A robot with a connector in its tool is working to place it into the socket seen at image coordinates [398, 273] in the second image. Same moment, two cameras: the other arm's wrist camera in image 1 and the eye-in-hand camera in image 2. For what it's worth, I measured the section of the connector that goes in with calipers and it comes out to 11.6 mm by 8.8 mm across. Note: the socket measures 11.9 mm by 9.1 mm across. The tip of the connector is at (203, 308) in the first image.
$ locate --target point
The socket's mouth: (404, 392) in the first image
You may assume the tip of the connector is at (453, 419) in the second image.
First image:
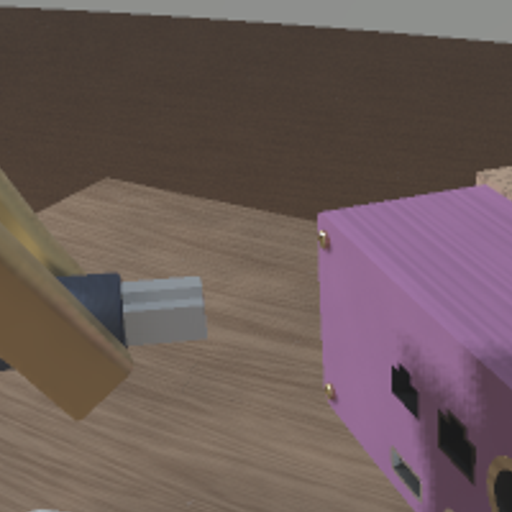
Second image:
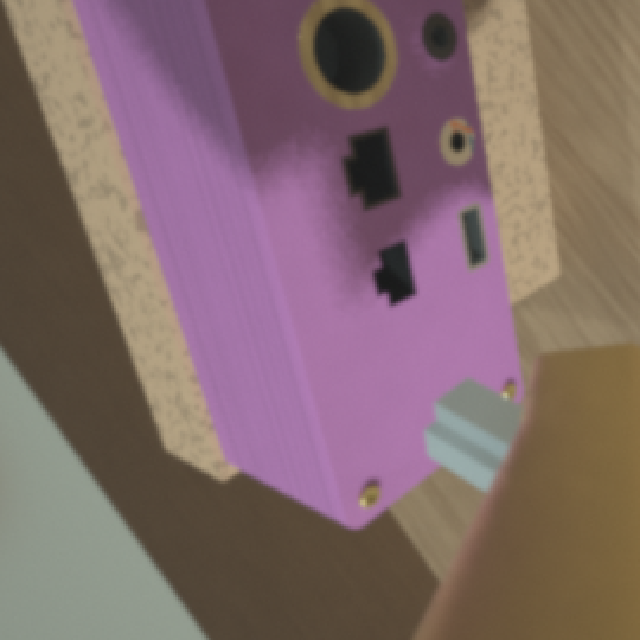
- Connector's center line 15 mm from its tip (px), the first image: (123, 315)
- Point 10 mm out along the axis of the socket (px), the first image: (359, 404)
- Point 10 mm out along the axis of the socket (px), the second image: (433, 280)
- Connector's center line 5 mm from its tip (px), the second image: (478, 434)
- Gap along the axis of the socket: 37.5 mm
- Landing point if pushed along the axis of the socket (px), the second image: (300, 364)
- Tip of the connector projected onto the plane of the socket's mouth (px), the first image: (386, 271)
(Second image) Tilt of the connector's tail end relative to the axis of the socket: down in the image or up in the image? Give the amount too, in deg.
Down, 9 deg
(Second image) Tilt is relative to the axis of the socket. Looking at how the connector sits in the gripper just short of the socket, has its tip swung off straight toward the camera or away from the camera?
Its tip has swung 6° toward the camera.
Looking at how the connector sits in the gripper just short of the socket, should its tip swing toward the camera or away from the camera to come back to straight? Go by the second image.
Its tip should swing 6° away from the camera.
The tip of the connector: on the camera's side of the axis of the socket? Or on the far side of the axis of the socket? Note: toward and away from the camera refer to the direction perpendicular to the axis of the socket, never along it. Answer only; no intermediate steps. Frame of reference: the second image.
Camera's side
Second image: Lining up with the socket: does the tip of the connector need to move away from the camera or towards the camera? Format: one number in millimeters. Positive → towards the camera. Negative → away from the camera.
-14.0
